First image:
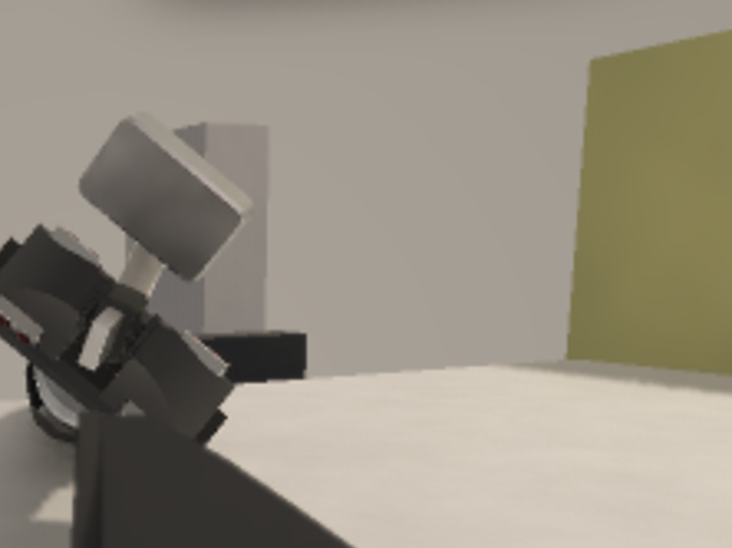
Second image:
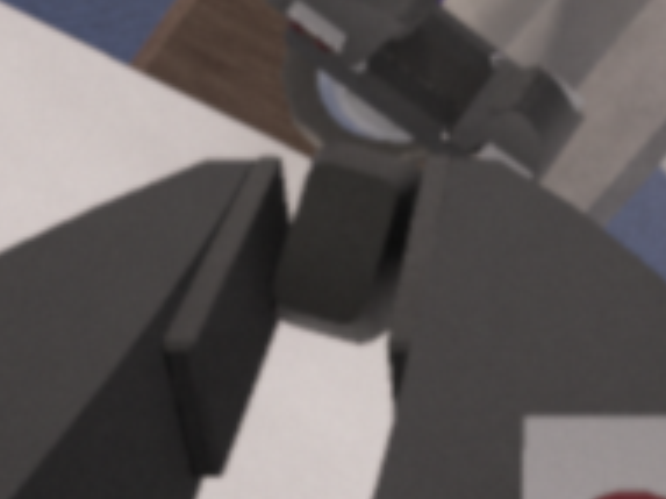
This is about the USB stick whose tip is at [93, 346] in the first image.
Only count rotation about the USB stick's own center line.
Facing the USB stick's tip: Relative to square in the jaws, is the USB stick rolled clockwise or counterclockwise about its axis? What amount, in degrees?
16 degrees counterclockwise
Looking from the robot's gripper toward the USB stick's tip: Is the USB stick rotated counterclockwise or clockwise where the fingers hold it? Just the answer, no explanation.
clockwise
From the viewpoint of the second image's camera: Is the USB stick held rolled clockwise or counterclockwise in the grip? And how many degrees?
16 degrees clockwise
